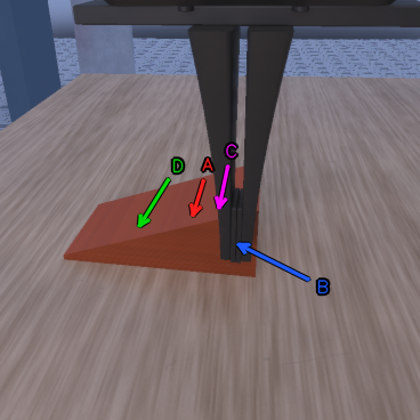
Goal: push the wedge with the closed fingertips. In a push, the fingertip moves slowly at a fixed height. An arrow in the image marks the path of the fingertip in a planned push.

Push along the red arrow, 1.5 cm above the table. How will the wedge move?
It slides along with almost no turn.
